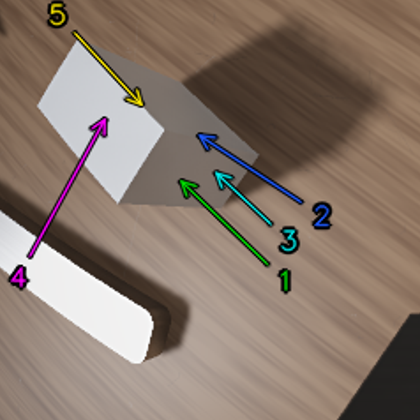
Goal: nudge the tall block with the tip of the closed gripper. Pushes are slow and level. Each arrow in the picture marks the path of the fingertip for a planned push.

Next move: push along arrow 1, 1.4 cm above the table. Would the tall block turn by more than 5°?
Yes.
